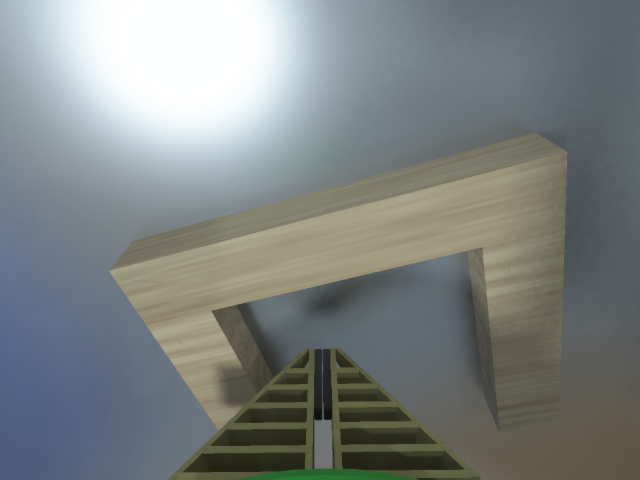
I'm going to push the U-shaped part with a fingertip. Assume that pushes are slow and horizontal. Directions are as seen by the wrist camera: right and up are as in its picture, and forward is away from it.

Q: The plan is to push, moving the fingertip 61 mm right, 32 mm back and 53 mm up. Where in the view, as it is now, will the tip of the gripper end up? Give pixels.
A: (581, 167)

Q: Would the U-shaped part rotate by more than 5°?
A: No

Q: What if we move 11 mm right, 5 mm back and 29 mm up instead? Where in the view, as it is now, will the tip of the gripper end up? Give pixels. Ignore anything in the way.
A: (358, 263)

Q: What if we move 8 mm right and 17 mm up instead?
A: (348, 300)
